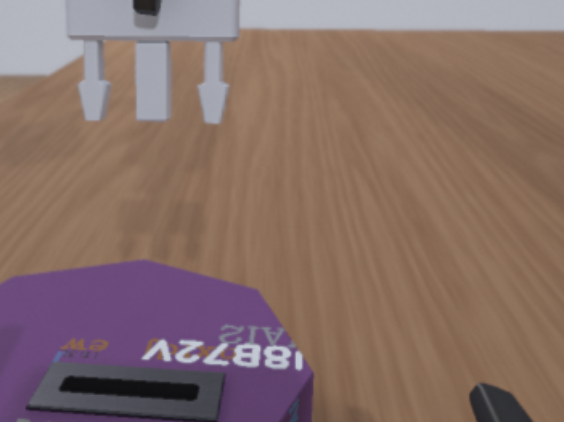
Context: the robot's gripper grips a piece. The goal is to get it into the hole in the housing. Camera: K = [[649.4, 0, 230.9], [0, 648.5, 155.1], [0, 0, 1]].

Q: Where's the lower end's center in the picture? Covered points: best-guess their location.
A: (154, 120)
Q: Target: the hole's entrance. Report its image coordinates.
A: (129, 388)
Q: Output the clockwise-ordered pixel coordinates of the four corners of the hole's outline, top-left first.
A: (65, 375), (200, 384), (196, 401), (56, 391)
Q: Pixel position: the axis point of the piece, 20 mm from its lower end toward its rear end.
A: (153, 30)
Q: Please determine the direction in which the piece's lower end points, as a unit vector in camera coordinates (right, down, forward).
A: [-0.01, 0.98, 0.17]
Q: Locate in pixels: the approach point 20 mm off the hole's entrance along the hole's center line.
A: (125, 318)
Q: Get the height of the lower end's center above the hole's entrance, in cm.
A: 6.86 cm
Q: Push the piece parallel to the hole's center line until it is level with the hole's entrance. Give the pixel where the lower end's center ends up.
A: (163, 377)
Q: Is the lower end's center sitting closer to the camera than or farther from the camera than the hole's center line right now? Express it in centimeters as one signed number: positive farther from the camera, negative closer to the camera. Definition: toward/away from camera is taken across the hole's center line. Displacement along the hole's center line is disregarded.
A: 0.30
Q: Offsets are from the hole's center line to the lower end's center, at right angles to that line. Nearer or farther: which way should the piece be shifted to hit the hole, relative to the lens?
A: Nearer
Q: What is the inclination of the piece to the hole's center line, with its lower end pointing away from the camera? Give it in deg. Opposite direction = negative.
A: -8
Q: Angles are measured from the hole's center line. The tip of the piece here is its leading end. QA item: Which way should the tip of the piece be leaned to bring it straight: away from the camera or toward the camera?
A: The tip should be leaned 8° away from the camera.
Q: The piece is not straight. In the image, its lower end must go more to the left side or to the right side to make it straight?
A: right
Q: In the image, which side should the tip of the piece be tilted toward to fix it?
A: Right
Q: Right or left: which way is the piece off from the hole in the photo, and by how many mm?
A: Right, 8.8 mm
